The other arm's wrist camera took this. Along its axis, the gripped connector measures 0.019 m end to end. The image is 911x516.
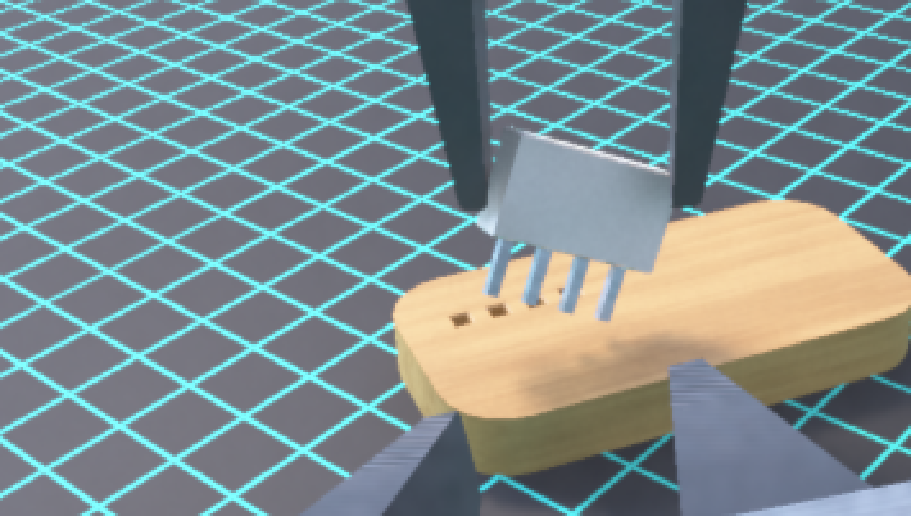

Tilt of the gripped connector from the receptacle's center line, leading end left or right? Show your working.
Leading end at (547, 307)
10 mm back along its center line: (571, 228)
If it were straight, that would be at (544, 235)
The difference has a component of 27.2 px right
At about 8.48 px/mm, that's 27.2 / 8.48 = 3.2 mm
Its top leans asin(3.2 / 10) = 19° that way, so its leading end points left
Answer: left

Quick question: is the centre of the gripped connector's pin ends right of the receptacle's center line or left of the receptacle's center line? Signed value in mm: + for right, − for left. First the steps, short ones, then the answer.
Leading end at (547, 307), receptacle at (517, 305)
Gap along the axis ≈ 5.6 mm
Pushed straight in, it lands at (548, 346)
Its miss has a component of 29.5 px right
Scale that way ≈ 7.89 px/mm
Offset = 29.5 / 7.89 = 3.7 mm
Answer: 3.7

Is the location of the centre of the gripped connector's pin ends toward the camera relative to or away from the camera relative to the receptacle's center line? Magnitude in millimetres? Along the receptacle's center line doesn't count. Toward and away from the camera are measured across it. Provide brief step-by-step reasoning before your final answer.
Leading end at (547, 307), receptacle at (517, 305)
Gap along the axis ≈ 5.6 mm
Pushed straight in, it lands at (548, 346)
Its miss has a component of 41.9 px toward the camera
Scale that way ≈ 4.32 px/mm
Offset = 41.9 / 4.32 = 9.7 mm
Answer: toward, 9.7 mm

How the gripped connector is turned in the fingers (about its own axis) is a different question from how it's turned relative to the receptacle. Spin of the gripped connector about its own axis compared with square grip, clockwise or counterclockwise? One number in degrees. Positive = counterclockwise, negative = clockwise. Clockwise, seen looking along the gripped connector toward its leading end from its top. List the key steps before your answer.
Across its leading end, its midline runs from (484, 293) to (607, 321)
Square in the fingers, that would run from (480, 287) to (613, 327)
So it's rolled about 24° counterclockwise
Answer: 24

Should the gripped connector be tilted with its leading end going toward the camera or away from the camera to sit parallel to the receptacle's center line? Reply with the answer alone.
away

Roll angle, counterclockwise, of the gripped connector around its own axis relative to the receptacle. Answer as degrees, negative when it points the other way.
-4
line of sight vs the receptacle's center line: 58 degrees
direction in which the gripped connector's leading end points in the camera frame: [-0.28, 0.92, 0.27]
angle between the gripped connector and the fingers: 29 degrees
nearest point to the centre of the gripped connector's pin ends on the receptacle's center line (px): (515, 267)
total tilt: 29 degrees
